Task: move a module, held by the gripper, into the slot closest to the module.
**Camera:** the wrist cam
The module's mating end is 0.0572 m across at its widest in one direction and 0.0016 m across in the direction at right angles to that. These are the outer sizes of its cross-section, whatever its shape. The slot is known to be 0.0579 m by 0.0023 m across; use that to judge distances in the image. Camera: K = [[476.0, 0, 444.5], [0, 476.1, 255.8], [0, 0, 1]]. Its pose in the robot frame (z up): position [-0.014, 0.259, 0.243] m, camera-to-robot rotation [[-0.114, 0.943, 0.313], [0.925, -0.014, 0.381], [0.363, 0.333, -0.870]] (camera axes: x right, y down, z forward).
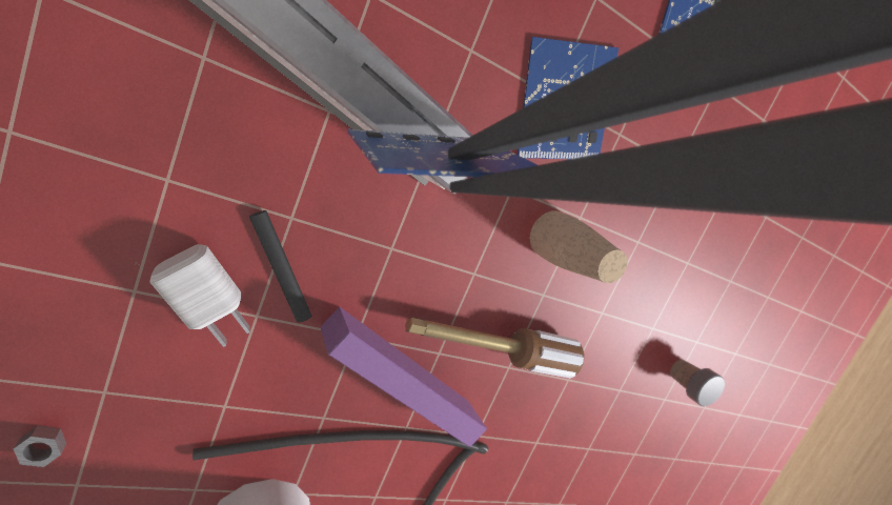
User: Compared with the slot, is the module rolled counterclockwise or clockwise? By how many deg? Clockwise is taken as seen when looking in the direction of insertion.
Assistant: Counterclockwise, 34 deg
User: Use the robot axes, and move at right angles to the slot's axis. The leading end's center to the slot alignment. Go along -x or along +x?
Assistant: -x
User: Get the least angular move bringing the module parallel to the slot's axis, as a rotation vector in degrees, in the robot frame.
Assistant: [-3, -4, 0]
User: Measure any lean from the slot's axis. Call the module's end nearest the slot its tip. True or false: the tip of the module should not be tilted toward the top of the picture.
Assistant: True
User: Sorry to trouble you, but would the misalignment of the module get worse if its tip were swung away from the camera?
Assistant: Yes
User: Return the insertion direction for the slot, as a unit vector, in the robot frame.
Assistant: [0.00, 0.00, -1.00]
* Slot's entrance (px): (418, 114)
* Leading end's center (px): (418, 135)
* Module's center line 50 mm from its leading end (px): (459, 164)
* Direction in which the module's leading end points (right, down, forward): [-0.31, -0.40, 0.86]
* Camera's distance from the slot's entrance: 20.5 cm
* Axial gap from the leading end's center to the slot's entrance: 5 mm
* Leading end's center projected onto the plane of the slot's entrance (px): (414, 134)
